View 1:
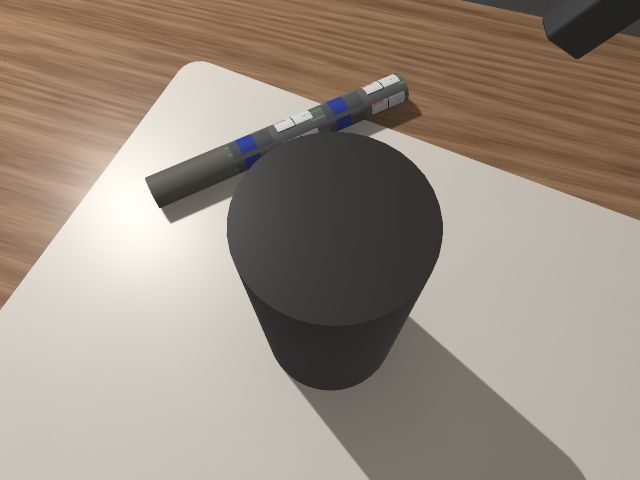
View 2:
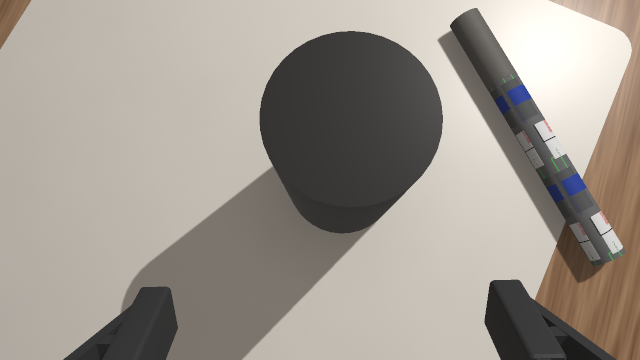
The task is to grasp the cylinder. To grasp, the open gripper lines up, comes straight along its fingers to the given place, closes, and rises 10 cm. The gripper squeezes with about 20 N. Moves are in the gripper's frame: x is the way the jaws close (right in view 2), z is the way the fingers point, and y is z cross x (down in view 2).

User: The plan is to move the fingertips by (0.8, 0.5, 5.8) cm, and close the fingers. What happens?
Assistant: It slips out as the fingers close.

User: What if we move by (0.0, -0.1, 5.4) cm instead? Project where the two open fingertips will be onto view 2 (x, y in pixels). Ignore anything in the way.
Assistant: (219, 197) and (435, 192)

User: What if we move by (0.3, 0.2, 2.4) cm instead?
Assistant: (209, 256) and (469, 250)

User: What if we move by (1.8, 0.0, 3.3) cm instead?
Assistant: (267, 232) and (512, 226)

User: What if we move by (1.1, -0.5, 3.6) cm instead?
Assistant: (245, 213) and (489, 208)

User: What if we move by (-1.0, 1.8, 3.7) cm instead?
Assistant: (185, 277) and (411, 272)

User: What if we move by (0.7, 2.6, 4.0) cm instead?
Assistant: (243, 289) and (462, 285)

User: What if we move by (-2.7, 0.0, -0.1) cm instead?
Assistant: (55, 313) and (367, 307)

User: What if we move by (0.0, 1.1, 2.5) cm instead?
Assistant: (204, 279) and (454, 274)
